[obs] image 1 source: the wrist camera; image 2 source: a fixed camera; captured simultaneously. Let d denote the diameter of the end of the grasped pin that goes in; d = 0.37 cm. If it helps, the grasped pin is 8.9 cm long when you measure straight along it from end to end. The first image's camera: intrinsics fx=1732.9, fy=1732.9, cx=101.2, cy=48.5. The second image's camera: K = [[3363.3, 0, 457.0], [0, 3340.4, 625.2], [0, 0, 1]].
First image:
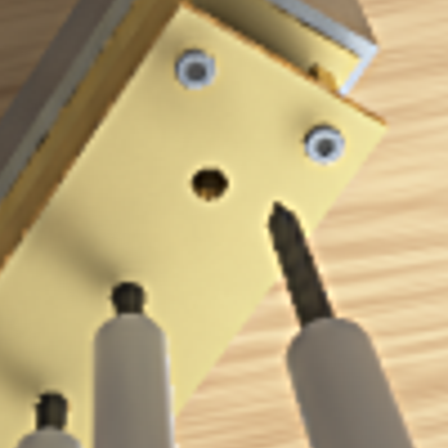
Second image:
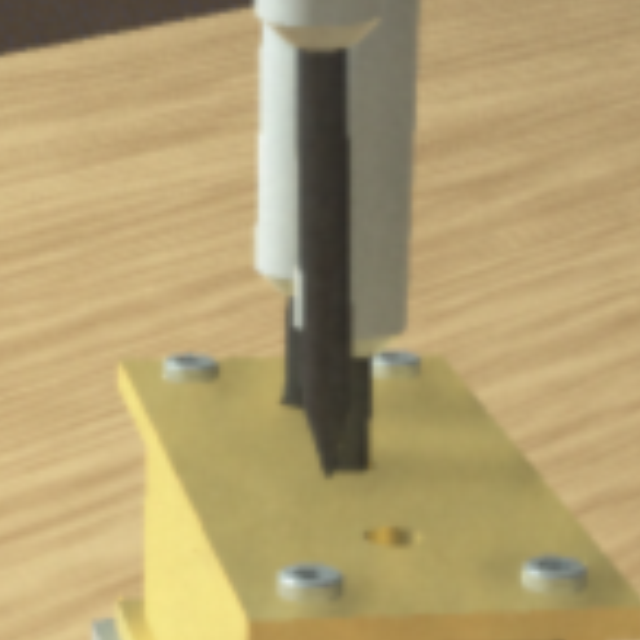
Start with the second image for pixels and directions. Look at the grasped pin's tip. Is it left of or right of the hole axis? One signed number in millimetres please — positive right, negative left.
-5.0

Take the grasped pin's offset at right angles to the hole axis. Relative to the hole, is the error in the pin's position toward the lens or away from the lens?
Toward the lens

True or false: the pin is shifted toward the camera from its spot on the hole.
True

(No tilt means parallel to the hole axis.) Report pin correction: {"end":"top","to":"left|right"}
{"end":"top","to":"right"}

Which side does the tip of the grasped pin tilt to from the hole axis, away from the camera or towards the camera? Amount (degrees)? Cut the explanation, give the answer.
away, 2°

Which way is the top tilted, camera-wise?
Toward the camera.

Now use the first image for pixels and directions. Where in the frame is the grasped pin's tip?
[275, 203]

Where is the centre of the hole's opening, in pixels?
[209, 183]

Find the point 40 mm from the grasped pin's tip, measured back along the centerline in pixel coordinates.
[341, 388]

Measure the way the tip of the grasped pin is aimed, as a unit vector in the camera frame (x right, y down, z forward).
[-0.06, -0.36, 0.93]

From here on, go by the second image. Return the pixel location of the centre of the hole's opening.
[393, 536]

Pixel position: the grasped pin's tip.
[328, 476]

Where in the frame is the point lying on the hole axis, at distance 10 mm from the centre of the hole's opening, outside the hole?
[398, 410]

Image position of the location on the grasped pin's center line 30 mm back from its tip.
[322, 73]

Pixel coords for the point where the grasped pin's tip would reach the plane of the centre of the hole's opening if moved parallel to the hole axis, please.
[325, 557]

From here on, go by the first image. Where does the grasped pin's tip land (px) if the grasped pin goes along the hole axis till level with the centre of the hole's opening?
[270, 180]
